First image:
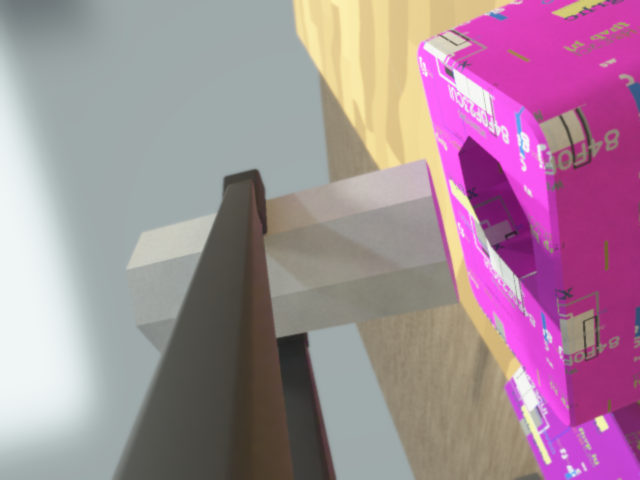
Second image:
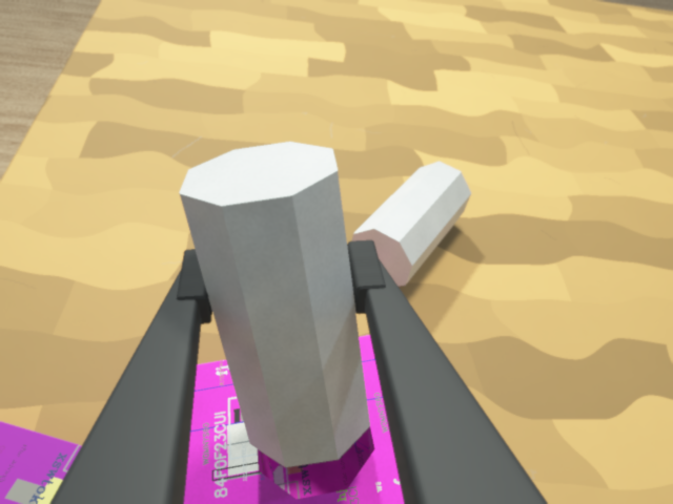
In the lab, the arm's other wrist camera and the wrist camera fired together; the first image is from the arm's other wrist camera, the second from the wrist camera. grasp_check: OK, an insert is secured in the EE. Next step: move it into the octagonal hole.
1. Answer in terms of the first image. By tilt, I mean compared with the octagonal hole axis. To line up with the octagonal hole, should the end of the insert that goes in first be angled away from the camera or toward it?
away
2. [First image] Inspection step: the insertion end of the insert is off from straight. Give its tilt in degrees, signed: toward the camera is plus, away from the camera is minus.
13°
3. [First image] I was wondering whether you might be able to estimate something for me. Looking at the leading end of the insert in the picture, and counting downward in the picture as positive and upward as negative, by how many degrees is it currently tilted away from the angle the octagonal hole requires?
+11°
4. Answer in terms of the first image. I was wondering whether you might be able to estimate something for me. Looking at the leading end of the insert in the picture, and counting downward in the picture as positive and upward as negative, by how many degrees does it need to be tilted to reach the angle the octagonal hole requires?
-11°
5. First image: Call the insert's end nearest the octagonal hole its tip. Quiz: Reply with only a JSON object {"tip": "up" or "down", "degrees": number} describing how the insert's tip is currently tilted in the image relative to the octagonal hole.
{"tip": "down", "degrees": 11}
